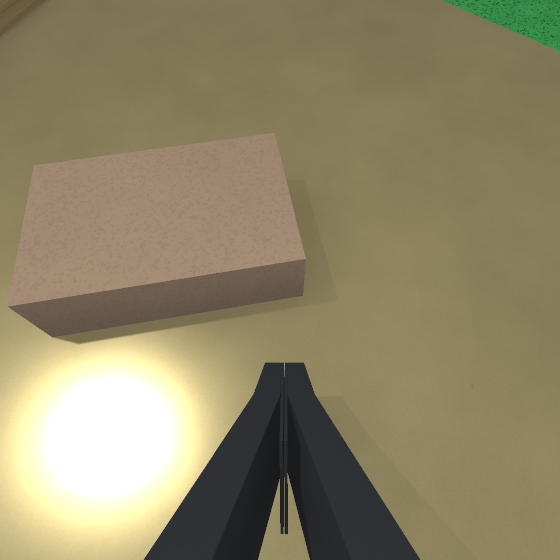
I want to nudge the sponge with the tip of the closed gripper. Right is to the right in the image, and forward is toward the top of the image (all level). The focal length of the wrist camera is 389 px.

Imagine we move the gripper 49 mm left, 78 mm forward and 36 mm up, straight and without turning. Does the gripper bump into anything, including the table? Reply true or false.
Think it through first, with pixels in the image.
Path of the gripper's tip: (284, 397) to (137, 139)
Height above the table: 22 mm to 58 mm
Nothing is in the way.
Answer: false
